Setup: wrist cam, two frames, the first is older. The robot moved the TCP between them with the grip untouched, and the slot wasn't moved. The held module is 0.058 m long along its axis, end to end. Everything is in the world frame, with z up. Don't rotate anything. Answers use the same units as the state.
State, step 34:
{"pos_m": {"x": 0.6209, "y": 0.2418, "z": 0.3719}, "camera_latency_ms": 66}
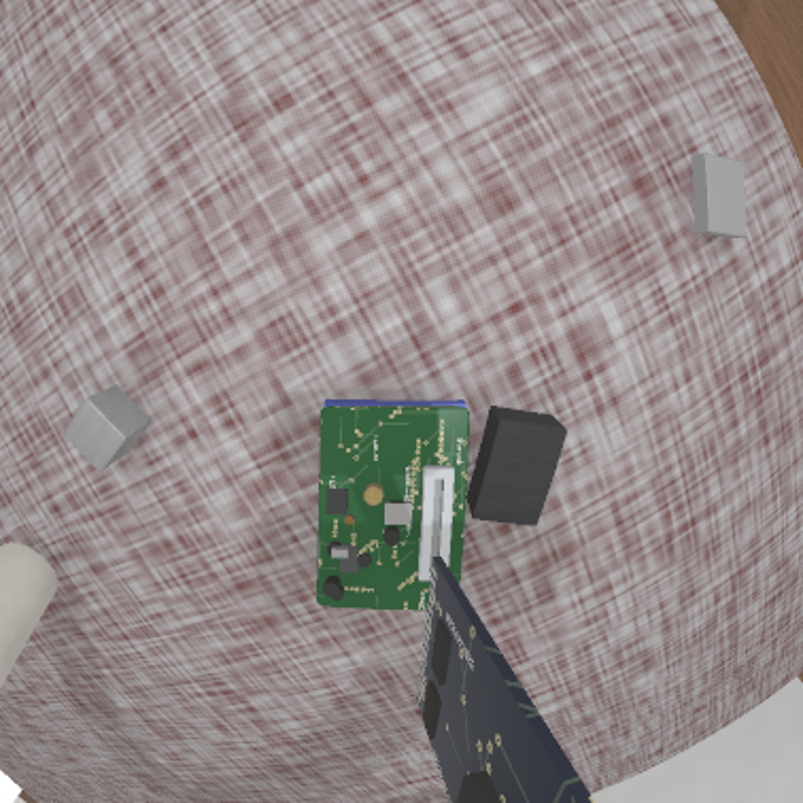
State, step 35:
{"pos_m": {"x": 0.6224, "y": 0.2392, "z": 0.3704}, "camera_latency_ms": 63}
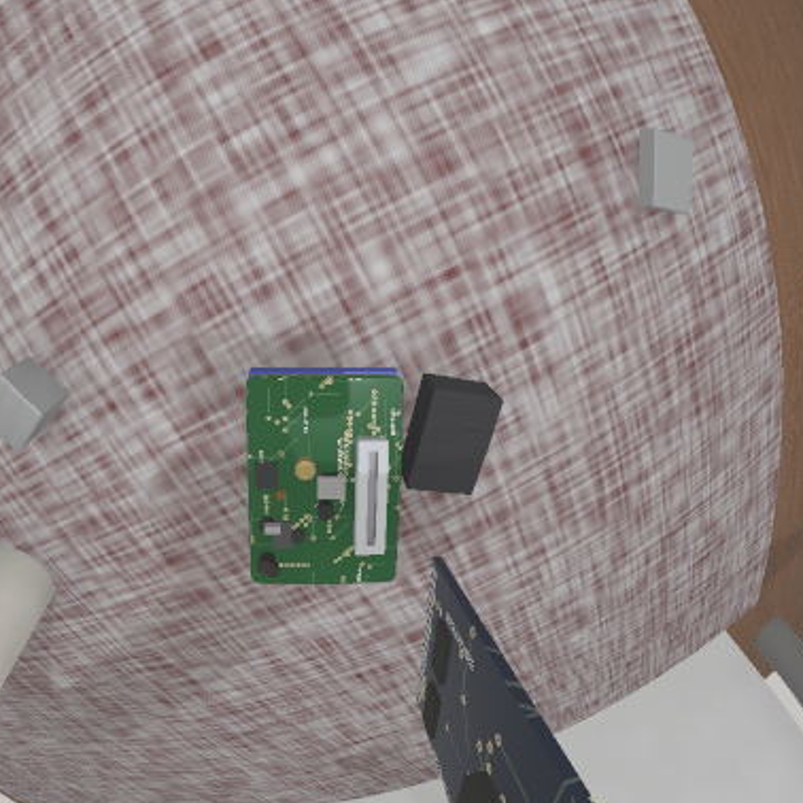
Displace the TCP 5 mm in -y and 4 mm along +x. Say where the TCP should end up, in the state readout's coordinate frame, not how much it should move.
{"x": 0.6264, "y": 0.2342, "z": 0.3704}

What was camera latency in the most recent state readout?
63 ms
